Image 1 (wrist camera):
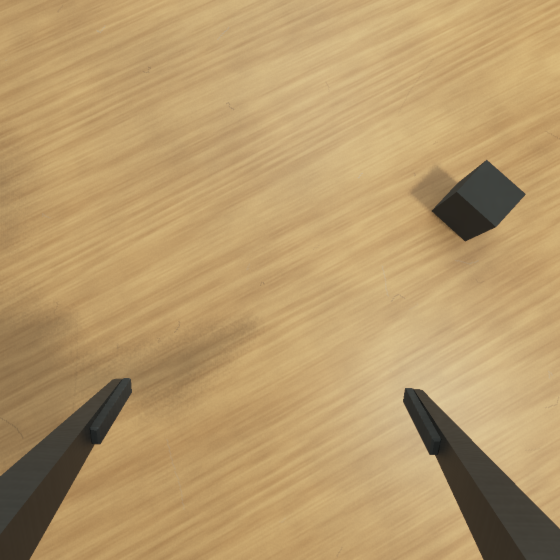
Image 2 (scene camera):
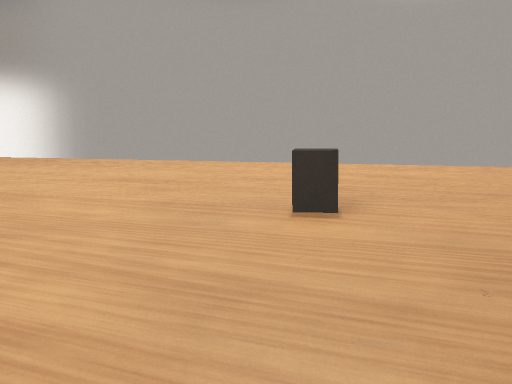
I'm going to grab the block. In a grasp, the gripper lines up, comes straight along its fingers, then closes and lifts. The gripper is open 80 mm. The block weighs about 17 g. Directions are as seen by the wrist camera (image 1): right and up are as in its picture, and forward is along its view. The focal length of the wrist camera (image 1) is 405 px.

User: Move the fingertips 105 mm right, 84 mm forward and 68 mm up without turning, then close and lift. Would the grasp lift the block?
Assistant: No

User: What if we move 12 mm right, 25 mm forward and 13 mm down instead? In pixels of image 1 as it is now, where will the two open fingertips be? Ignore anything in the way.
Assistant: (192, 404) and (415, 411)

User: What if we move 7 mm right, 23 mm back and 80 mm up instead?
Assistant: (124, 72) and (459, 88)
